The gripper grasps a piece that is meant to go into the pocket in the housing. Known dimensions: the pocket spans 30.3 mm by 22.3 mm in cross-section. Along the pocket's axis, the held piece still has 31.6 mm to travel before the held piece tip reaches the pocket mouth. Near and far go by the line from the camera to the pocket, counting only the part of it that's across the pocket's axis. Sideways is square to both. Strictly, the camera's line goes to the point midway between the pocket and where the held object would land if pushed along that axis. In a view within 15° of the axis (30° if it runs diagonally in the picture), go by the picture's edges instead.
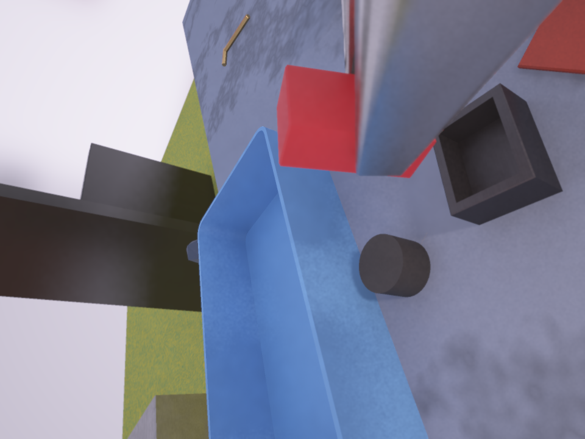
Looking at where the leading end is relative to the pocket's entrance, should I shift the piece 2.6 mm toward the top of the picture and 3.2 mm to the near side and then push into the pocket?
Not yet. That move goes the wrong way. Tilt the piece's tail end 17° toward the top of the picture and 15° to the near side, pivoting on its leading end. Turn it 6° clockwise, as seen from its tail end. Shift the piece 2.6 mm toward the top of the picture and 3.2 mm to the far side. Then guide it straight in.
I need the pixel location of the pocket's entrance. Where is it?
(474, 150)
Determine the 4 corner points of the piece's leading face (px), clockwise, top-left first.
(417, 86), (436, 141), (411, 175), (397, 122)
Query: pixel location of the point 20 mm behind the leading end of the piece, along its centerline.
(350, 123)
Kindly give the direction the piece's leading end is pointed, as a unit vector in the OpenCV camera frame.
[0.98, 0.06, 0.19]
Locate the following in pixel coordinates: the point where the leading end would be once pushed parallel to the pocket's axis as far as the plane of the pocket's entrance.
(476, 160)
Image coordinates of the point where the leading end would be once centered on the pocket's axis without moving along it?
(412, 119)
